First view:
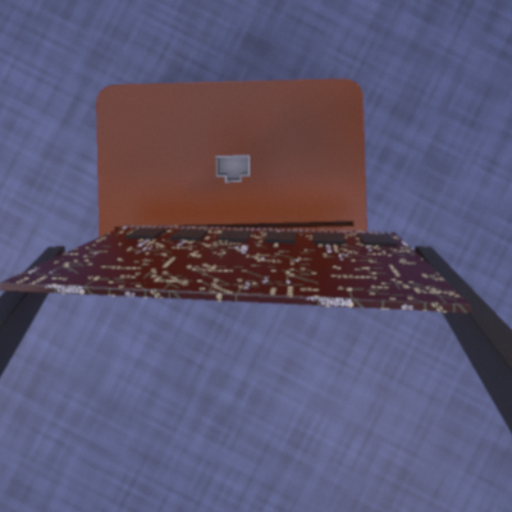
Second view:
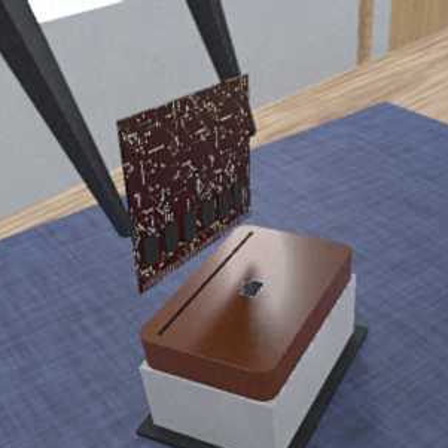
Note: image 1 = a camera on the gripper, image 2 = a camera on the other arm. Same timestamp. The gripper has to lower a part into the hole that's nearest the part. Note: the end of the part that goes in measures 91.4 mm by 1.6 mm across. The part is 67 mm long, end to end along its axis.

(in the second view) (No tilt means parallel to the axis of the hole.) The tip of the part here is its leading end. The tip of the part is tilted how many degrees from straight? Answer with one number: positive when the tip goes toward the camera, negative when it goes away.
+6°

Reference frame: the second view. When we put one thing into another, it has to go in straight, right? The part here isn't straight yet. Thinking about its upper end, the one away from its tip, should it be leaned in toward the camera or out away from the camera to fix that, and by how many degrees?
In toward the camera, 6 degrees.

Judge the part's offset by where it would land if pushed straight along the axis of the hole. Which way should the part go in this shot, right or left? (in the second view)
It should go right.

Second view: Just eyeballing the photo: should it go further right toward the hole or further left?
It should go further right.

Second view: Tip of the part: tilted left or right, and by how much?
Left by 4°

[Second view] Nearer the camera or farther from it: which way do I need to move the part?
Farther from it.
